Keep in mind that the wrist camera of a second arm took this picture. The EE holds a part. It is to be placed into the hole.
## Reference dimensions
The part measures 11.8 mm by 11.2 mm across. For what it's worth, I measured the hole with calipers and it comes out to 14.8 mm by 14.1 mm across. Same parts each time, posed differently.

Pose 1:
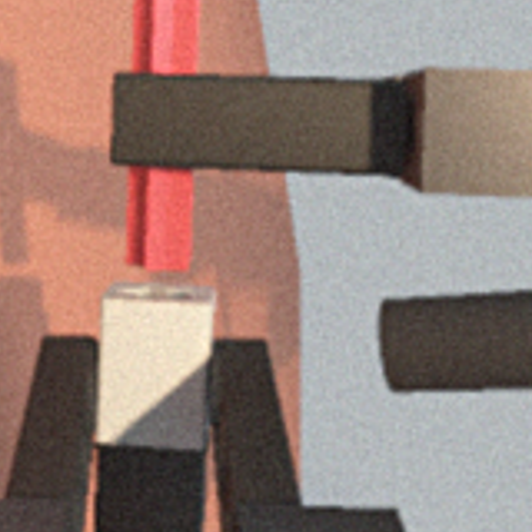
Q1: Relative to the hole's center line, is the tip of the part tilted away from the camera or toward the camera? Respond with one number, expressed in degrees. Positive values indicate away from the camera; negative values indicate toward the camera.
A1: 0

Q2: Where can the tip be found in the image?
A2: (160,267)

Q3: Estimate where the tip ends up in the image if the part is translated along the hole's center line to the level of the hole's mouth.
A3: (159,292)

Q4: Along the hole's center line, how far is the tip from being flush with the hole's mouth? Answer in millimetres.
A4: 4 mm

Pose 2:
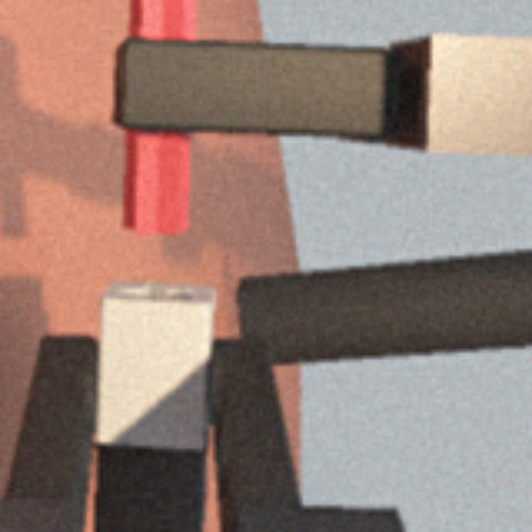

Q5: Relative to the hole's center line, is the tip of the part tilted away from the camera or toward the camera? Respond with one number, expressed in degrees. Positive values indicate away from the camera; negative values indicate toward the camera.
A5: 0

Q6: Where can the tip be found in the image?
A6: (155,231)

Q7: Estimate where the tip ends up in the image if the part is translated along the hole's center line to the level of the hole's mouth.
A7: (153,288)

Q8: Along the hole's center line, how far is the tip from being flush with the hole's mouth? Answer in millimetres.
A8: 10 mm

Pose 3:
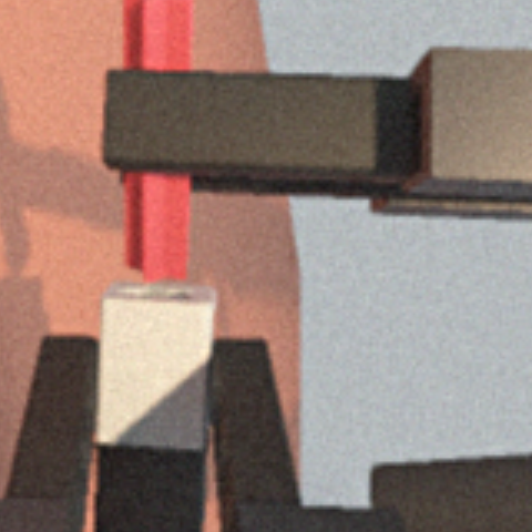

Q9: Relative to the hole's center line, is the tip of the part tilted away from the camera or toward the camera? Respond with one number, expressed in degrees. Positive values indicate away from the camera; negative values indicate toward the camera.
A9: 20

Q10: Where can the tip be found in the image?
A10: (159,269)

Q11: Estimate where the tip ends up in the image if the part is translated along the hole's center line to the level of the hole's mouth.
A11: (158,287)

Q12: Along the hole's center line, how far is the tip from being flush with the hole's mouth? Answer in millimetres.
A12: 3 mm

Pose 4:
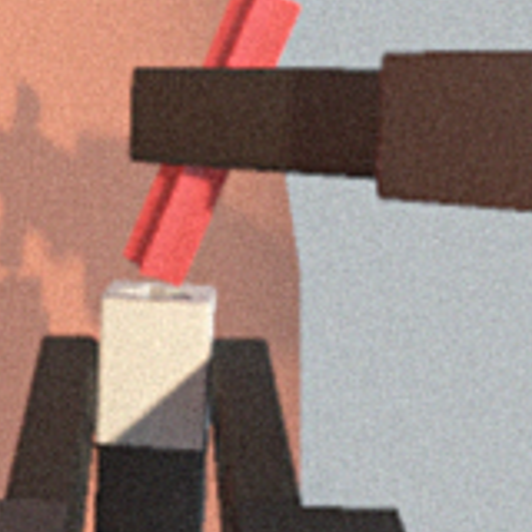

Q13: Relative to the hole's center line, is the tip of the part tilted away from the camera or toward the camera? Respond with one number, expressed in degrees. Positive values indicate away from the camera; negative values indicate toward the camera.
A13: 7

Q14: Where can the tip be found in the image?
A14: (155,271)

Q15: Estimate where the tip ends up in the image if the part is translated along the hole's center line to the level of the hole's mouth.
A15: (154,296)

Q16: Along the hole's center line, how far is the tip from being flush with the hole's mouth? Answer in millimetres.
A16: 4 mm

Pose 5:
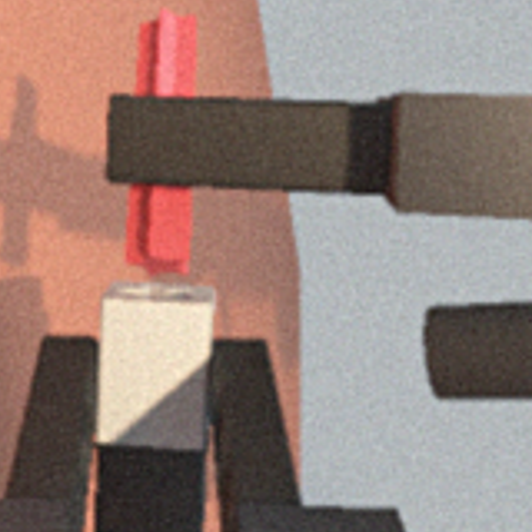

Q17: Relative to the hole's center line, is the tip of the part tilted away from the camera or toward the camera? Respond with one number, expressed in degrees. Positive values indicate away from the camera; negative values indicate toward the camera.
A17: -30

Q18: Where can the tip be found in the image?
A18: (159,265)

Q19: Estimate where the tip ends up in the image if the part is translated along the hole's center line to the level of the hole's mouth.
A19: (158,293)

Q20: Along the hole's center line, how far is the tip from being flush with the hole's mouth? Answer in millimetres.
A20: 5 mm

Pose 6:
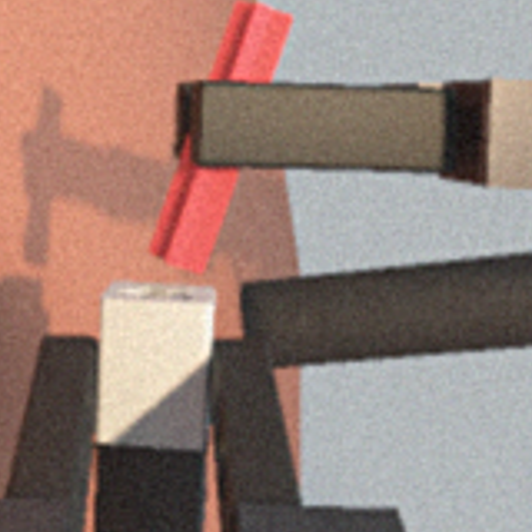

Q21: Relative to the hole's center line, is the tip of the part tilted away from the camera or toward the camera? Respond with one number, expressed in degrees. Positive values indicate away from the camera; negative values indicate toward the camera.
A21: -1

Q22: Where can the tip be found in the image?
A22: (177,264)

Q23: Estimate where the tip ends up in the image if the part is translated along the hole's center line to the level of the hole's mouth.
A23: (177,279)

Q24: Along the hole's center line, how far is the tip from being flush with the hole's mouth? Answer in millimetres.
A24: 3 mm

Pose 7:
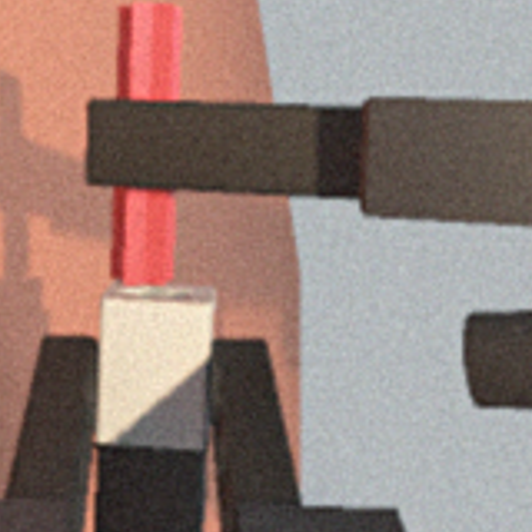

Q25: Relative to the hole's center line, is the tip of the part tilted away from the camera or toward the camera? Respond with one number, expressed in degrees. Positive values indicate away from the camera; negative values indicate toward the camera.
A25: 0

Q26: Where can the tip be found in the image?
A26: (142,281)

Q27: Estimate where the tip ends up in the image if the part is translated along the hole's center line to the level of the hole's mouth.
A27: (141,282)

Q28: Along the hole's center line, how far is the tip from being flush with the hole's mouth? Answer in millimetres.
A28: 0 mm

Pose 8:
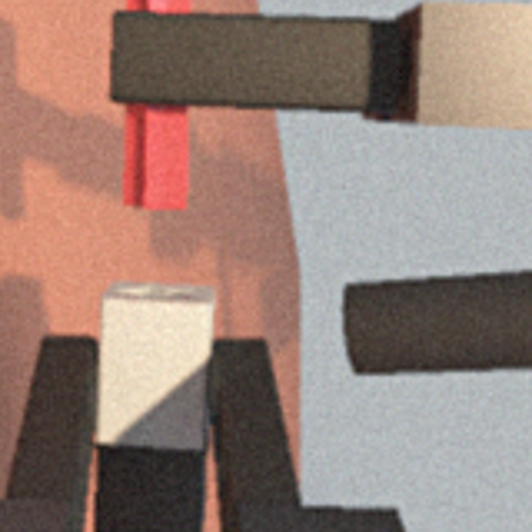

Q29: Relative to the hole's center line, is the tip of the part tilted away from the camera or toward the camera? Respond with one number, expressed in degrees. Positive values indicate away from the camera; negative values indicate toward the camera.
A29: 0

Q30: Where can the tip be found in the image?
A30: (158,207)

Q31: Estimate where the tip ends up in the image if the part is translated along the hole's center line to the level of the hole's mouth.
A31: (155,289)

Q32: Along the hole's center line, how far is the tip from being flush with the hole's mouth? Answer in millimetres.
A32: 15 mm
